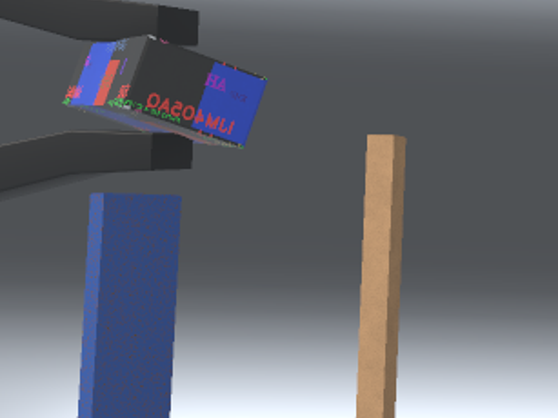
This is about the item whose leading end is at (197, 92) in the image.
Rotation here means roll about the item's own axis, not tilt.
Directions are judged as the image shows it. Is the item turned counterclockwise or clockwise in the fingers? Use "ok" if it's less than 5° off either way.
Clockwise

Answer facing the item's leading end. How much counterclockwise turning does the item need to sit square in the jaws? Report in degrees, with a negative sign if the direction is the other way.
17
